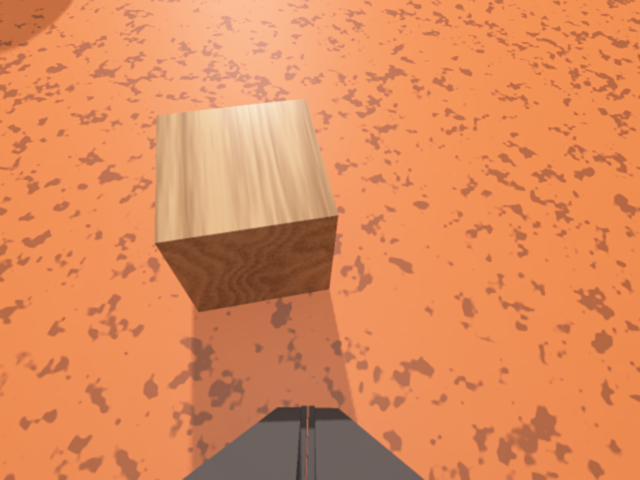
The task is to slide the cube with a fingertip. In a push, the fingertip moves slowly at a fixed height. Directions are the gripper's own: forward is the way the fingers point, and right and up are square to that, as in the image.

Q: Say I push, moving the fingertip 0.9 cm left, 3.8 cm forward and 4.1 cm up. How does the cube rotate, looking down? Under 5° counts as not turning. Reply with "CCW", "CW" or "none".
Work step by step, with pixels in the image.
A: The push goes from (307, 431) to (281, 214).
In the image, it goes mostly up.
The center of mass is at (250, 209). Projected to the push's height, it's at (254, 228).
The push's line passes right of the center of mass.
Pushing up, right of the center of mass, turns it counterclockwise.
Answer: CCW
